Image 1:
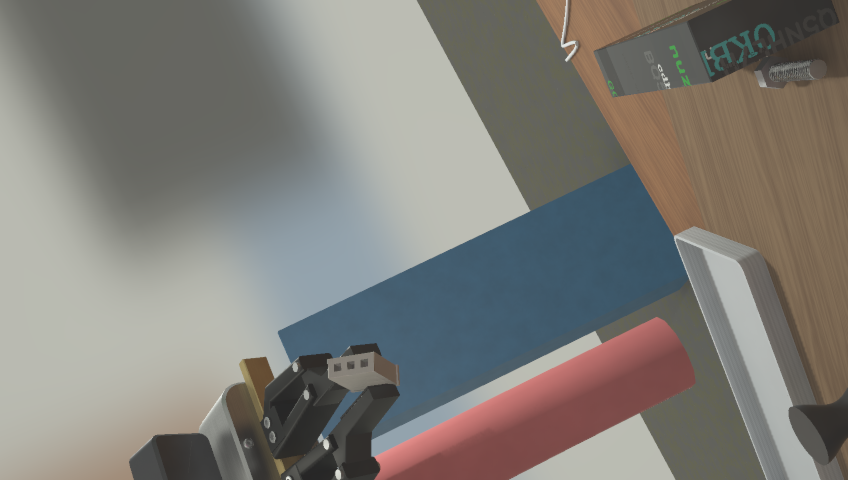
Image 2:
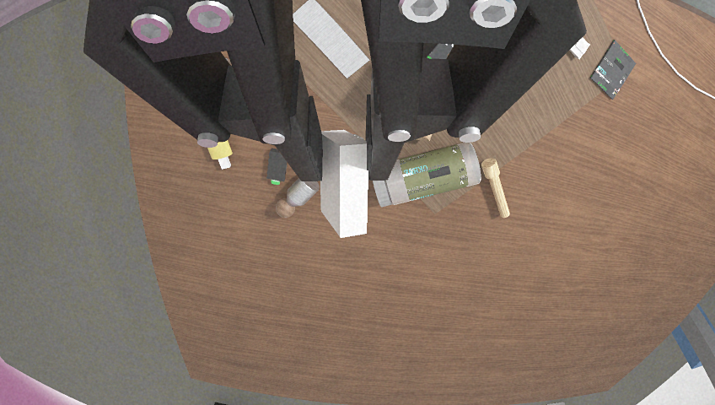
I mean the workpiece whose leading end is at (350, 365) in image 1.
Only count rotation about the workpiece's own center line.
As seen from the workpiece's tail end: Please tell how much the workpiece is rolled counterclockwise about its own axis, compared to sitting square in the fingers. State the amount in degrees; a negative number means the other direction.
21
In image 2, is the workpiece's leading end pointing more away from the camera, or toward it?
Away
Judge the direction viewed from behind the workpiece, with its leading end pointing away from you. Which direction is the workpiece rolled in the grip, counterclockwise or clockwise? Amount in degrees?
Counterclockwise, 21 degrees
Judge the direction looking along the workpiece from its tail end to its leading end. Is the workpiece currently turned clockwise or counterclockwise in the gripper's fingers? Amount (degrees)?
Counterclockwise, 21 degrees
